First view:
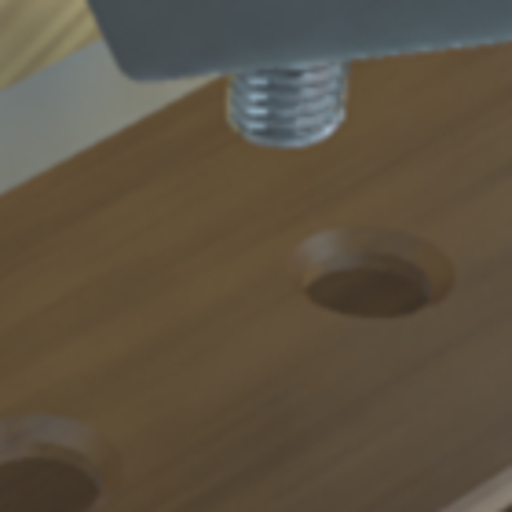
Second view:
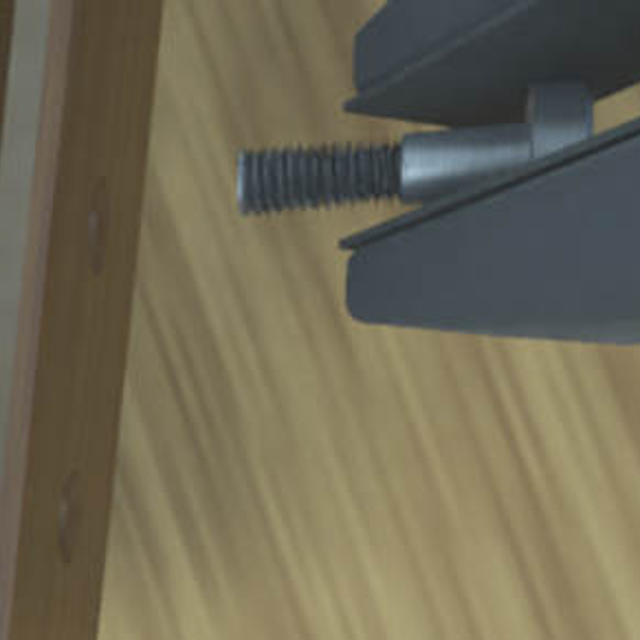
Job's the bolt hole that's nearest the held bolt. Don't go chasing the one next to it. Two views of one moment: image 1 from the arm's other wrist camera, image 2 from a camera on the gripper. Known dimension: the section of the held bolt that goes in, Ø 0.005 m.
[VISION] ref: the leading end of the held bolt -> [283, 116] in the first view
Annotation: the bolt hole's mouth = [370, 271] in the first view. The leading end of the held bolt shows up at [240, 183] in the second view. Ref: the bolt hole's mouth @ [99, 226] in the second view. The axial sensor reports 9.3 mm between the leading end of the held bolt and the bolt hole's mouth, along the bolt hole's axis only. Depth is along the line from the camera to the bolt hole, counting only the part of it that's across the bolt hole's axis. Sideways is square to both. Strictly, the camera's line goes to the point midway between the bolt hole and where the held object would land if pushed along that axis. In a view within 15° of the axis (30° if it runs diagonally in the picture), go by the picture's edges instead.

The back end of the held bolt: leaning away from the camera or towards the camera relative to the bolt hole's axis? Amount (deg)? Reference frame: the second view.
1 degree towards
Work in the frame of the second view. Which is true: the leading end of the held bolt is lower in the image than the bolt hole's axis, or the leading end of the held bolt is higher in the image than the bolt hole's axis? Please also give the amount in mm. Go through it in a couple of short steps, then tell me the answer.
Leading end at [240, 183], bolt hole at [99, 226]
Gap along the axis ≈ 9.3 mm
Pushed straight in, it lands at [112, 184]
Its miss has a component of 42.2 px up in the image
Scale that way ≈ 14.24 px/mm
Offset = 42.2 / 14.24 = 3.0 mm
Answer: 3.0 mm higher
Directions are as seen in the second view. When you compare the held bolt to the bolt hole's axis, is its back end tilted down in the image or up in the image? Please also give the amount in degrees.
5 degrees up
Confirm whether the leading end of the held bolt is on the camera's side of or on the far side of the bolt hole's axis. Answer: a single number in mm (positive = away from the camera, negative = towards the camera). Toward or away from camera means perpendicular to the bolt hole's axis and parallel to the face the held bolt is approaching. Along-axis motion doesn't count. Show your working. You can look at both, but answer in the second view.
The second view: leading end at [240, 183], bolt hole at [99, 226]
The first view: leading end at [283, 116], bolt hole at [370, 271]
Let g be the gap along the axis, d the offset away from the second view's camera, and s the offset downward in the second view
s ≈ -3.0 mm
In the second view it looks 9.8 mm out along the axis: 0.98 g + 0.2 d = 9.8
In the first view it looks -4.6 mm across the axis (right is positive): -0.94 d + 0.33 s = -4.6
Solving: g = 9.2 mm, d = 3.8 mm
Answer: 3.8
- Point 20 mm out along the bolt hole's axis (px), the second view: [395, 228]
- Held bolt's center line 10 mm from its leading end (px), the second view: [389, 171]
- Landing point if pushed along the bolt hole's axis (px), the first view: [262, 279]
